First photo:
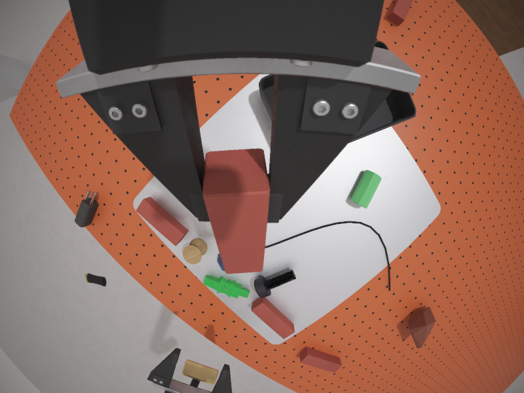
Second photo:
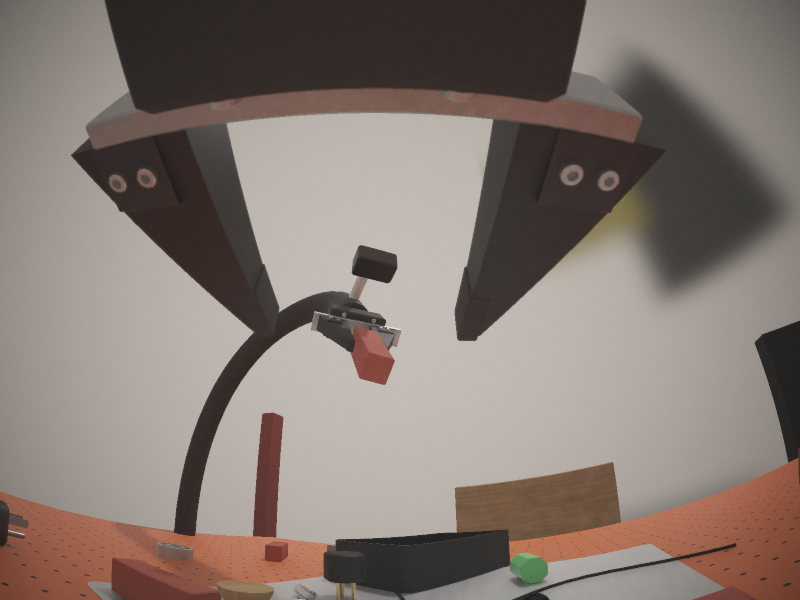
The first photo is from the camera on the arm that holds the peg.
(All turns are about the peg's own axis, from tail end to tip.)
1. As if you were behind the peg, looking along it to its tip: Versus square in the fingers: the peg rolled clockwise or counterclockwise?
Counterclockwise

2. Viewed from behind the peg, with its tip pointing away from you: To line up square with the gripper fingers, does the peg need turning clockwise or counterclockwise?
Clockwise

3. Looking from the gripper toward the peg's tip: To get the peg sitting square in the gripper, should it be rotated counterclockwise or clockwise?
Clockwise

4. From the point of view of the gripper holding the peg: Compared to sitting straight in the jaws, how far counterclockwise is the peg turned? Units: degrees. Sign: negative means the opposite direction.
6
